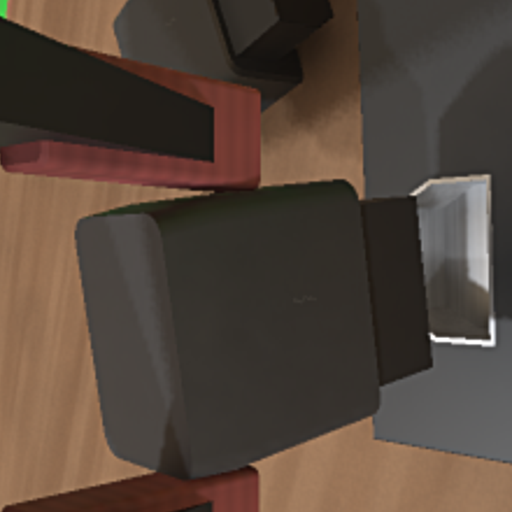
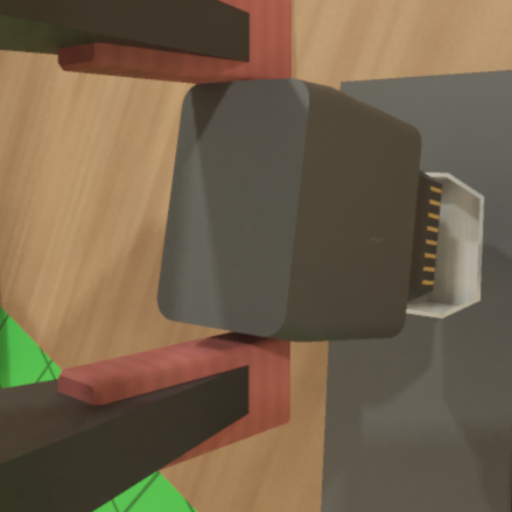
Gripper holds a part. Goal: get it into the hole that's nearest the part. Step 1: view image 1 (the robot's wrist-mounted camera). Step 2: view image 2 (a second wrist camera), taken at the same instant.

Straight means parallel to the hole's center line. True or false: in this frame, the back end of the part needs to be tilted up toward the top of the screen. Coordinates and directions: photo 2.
False

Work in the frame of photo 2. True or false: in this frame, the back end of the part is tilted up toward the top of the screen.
True

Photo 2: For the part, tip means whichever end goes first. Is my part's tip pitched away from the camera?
Yes.
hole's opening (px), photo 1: [442, 260]
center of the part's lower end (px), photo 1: [382, 280]
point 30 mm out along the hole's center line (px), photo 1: [293, 275]
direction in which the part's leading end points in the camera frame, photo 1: [0.74, -0.17, 0.64]
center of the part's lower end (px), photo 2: [392, 233]
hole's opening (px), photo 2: [435, 244]
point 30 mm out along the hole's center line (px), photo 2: [321, 248]
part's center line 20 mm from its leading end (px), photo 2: [319, 219]
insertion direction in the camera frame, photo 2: [0.61, 0.06, 0.79]
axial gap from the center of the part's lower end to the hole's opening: 13.3 mm
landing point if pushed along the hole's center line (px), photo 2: [437, 233]
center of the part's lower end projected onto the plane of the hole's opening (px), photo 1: [441, 273]

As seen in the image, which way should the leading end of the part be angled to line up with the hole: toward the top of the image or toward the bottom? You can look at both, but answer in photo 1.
bottom

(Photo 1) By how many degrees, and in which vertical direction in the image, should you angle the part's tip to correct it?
5.4° down
